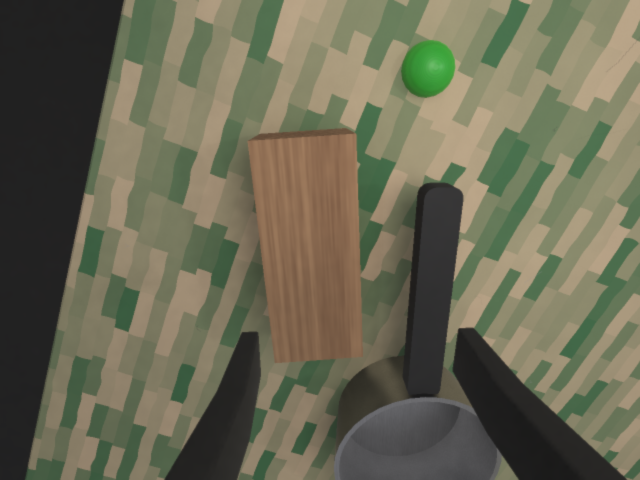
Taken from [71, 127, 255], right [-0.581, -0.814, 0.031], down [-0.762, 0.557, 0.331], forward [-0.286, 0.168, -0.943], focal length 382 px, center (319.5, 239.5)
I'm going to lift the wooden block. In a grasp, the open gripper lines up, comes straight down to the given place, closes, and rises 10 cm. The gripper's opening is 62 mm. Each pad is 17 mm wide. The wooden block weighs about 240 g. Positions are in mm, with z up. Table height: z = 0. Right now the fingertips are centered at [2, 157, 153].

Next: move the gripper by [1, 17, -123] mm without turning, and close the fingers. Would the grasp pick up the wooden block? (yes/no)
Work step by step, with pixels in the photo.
Open fingertips: [261, 246] and [359, 244]
Their height above the table: 30 mm
Way in: clear.
The fingers overlap it by 24 mm from their tips.
Width at the pads: 56 mm
Once gripped, the pads press on it head-on.
Weight: about 240 g
Center of mass: [310, 244], 2 mm horizontally from the middle of where it's gripped
The pads can hold that.
Answer: yes

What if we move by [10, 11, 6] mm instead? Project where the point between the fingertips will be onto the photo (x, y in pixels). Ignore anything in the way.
[310, 360]

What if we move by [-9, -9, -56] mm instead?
[370, 281]

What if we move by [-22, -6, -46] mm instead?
[383, 314]

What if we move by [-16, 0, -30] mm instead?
[371, 335]

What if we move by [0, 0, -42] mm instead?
[345, 291]

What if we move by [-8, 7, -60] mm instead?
[339, 293]

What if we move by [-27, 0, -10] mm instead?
[396, 386]

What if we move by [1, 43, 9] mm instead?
[244, 437]
